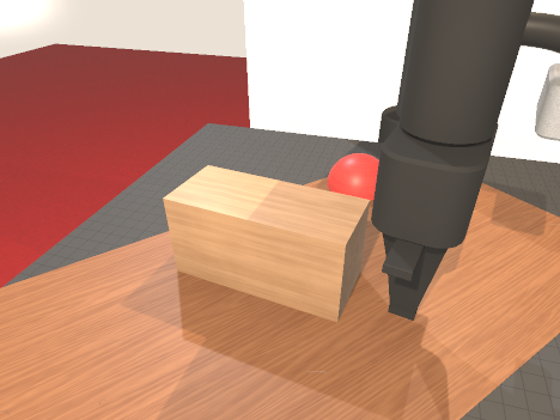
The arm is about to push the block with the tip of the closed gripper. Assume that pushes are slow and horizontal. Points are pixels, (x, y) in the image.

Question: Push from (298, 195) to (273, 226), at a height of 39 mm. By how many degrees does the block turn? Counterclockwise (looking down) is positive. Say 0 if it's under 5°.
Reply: 0
